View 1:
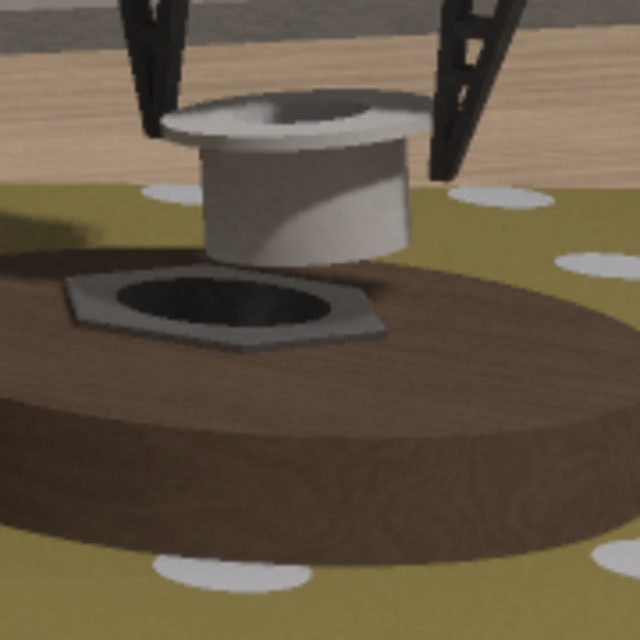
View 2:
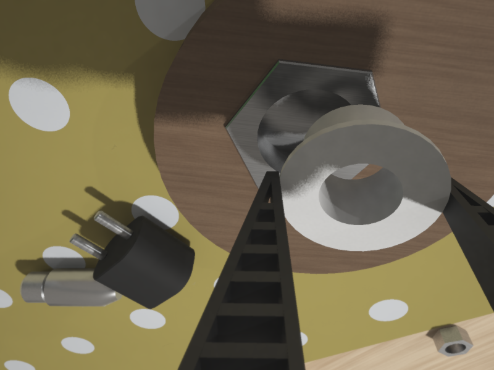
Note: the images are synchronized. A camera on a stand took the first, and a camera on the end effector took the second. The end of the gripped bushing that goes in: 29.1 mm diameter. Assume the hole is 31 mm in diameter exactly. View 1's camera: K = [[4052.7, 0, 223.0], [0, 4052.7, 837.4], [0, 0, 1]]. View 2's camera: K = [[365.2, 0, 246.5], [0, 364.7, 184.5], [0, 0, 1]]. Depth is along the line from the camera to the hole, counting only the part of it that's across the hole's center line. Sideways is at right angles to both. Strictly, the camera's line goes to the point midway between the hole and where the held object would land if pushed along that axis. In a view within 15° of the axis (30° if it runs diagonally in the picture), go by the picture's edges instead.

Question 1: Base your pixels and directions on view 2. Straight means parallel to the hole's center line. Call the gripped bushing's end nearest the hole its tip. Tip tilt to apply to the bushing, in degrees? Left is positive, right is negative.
+6.8°
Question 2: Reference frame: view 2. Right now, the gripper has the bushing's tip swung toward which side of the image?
Right
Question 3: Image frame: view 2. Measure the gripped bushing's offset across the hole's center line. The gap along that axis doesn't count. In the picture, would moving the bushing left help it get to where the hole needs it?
Yes
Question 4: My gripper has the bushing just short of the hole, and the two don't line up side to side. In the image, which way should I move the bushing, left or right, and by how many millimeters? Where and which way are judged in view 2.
Left, 11.3 mm
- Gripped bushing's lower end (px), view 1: [308, 245]
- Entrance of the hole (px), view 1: [223, 301]
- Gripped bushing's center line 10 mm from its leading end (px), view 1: [304, 175]
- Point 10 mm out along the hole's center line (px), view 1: [227, 232]
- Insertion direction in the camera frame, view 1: [-0.06, 0.94, 0.34]
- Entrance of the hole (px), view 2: [308, 137]
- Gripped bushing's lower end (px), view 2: [354, 152]
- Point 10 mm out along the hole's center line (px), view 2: [312, 156]
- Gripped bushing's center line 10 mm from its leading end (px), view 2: [356, 174]
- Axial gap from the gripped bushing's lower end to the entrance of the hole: 9.3 mm
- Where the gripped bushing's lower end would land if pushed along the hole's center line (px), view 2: [348, 135]
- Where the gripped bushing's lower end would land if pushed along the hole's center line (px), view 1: [303, 310]
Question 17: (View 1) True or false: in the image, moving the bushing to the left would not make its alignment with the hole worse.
True
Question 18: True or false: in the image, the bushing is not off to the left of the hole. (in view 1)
True
